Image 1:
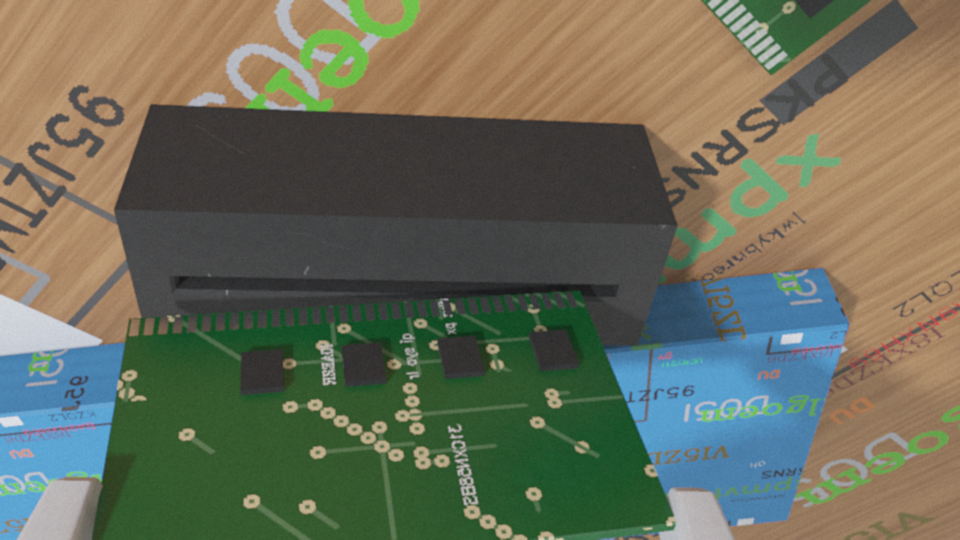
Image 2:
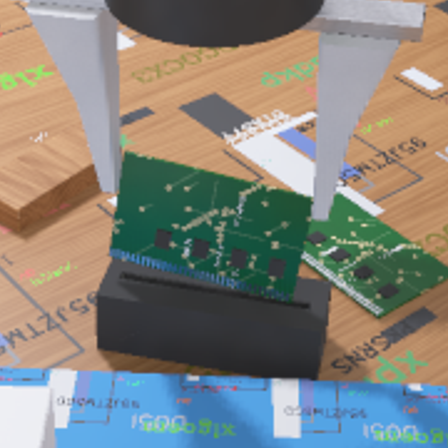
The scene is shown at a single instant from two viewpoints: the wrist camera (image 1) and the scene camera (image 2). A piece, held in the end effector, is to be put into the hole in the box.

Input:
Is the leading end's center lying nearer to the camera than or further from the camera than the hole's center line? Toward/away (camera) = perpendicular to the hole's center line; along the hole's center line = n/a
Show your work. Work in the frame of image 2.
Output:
Image 2: leading end at [199, 278], hole at [214, 290]
Image 1: leading end at [365, 307], hole at [402, 289]
Let g be the gap along the axis, d the offset away from image 2's camera, and s the offset to the right in image 2
s ≈ -5.6 mm
In image 2 it looks 3.9 mm out along the axis: 0.76 g + 0.65 d + 0.01 s = 3.9
In image 1 it looks 2.7 mm out along the axis: 0.72 g - 0.69 d - 0.11 s = 2.7
Solving: g = 4.1 mm, d = 1.3 mm
Answer: further
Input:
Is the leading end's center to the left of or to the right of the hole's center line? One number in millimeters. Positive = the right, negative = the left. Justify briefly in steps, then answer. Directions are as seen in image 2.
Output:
Leading end at [199, 278], hole at [214, 290]
Gap along the axis ≈ 4.1 mm
Pushed straight in, it lands at [199, 287]
Its miss has a component of 15.4 px to the left
Scale that way ≈ 2.74 px/mm
Offset = 15.4 / 2.74 = 5.6 mm
Answer: -5.6
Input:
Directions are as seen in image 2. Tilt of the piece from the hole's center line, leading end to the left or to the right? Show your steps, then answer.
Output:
Leading end at [199, 278]
30 mm back along its center line: [212, 209]
If it were straight, that would be at [201, 212]
The difference has a component of 11.0 px to the right
At about 2.83 px/mm, that's 11.0 / 2.83 = 3.9 mm
Its back end leans asin(3.9 / 30) = 7° that way, so its leading end points to the left
Answer: left
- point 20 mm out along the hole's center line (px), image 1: [403, 389]
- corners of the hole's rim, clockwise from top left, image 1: [173, 278], [619, 287], [615, 299], [176, 291]
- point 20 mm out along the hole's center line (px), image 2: [216, 246]
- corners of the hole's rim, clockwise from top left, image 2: [123, 272], [310, 302], [308, 308], [120, 277]
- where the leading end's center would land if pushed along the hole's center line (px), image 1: [366, 288]
